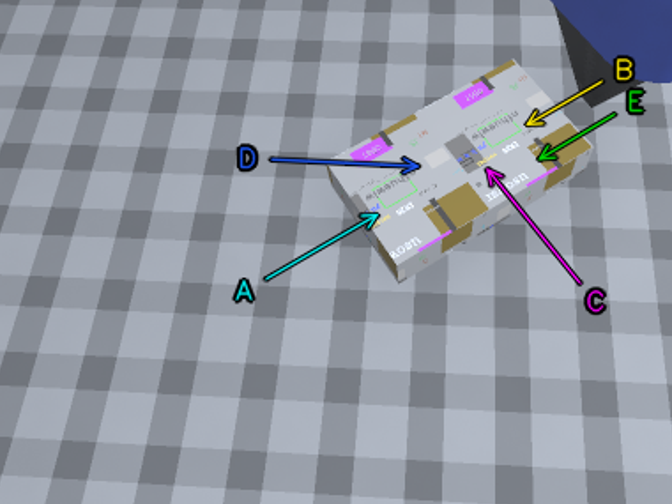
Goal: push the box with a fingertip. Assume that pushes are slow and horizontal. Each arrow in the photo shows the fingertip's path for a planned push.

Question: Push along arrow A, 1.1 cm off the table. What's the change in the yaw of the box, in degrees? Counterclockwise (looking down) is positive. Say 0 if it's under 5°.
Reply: 0

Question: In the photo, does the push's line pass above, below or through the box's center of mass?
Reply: Through it

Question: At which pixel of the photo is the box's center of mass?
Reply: [458, 166]

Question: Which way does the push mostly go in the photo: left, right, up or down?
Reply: right

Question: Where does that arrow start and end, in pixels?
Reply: From [266, 279] to [376, 214]
